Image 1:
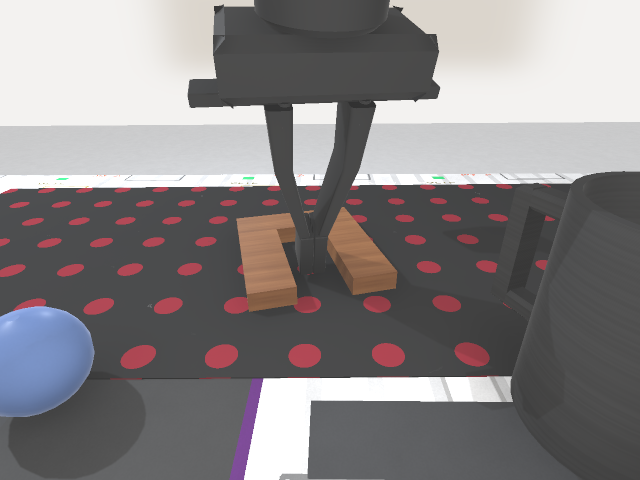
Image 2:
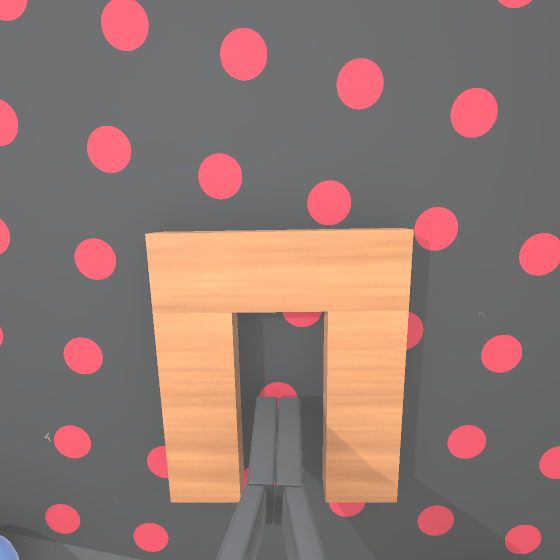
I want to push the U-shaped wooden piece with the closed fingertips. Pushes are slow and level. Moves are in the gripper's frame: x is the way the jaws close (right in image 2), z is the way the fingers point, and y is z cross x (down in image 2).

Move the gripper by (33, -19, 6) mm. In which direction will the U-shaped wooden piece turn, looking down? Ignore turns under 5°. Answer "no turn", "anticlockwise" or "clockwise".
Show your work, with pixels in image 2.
The push goes from (277, 417) to (365, 373).
In image 2, it goes mostly right.
The center of mass is at (280, 357).
The push's line passes below the center of mass.
Pushing right, below the center of mass, turns it counterclockwise.
Answer: anticlockwise

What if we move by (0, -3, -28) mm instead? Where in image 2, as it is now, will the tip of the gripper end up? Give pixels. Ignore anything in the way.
(274, 484)
